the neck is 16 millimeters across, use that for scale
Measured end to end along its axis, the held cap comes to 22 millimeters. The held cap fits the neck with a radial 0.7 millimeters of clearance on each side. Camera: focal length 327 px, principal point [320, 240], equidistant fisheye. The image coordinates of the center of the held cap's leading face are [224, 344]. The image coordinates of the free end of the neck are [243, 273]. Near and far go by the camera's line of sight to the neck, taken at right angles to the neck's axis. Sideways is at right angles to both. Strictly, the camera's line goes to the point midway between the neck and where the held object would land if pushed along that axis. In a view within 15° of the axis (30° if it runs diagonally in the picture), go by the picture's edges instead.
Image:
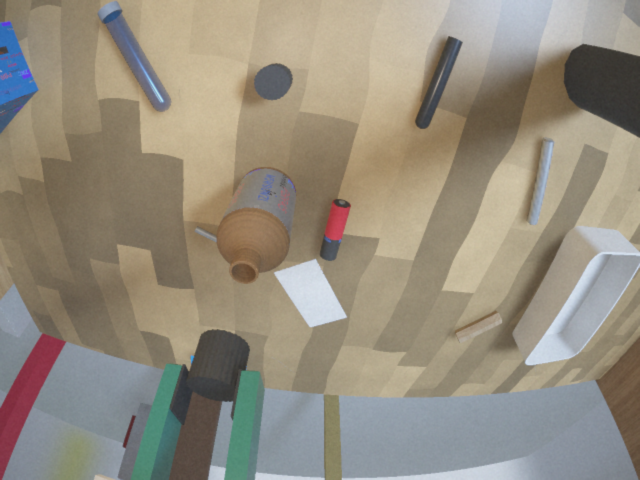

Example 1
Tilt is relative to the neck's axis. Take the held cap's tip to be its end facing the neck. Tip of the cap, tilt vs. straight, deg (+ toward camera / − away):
4.2°

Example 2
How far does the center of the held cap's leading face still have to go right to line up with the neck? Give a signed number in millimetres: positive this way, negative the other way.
0.0
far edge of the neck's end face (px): [240, 283]
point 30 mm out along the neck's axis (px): [232, 314]
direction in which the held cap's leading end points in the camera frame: [0.04, -0.62, 0.79]
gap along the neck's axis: 47.3 mm
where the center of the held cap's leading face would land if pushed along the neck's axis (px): [243, 273]
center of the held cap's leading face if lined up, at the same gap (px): [224, 344]
